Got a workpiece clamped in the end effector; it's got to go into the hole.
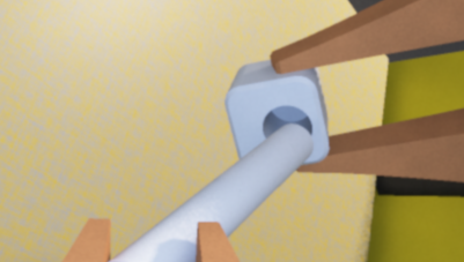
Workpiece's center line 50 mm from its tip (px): (221, 206)
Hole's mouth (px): (287, 128)
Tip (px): (294, 142)
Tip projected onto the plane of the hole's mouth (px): (294, 139)
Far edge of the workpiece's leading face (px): (292, 160)

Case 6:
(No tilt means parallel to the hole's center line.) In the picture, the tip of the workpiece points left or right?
right

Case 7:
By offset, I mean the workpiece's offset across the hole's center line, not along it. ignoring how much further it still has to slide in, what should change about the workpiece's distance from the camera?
make it closer

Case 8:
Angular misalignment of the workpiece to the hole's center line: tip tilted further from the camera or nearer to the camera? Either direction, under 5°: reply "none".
none
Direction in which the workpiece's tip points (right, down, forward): [0.56, -0.24, 0.79]
